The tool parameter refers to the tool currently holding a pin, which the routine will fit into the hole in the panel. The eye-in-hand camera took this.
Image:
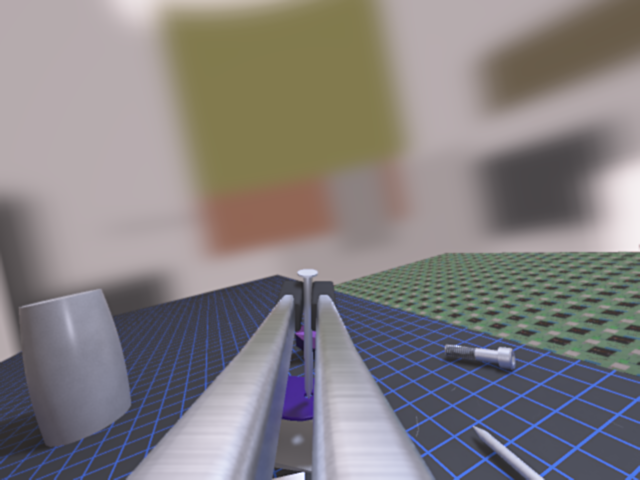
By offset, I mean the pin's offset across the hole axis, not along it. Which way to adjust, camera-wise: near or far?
Far.
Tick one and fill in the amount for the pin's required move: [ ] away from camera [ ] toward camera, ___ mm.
Away from camera, 6.0 mm
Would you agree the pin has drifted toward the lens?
Yes
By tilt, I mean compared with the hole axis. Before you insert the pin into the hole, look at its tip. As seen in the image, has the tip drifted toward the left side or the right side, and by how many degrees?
The left side, 6 degrees
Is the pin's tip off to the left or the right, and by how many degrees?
The left, 6°
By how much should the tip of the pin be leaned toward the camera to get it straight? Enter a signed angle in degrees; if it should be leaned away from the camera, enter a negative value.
9°
